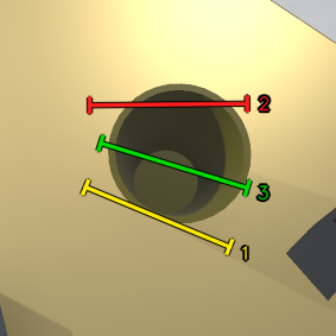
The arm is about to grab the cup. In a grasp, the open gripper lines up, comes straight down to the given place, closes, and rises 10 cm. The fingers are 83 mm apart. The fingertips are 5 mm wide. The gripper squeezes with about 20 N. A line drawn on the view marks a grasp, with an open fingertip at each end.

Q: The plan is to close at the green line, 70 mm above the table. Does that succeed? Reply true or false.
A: true
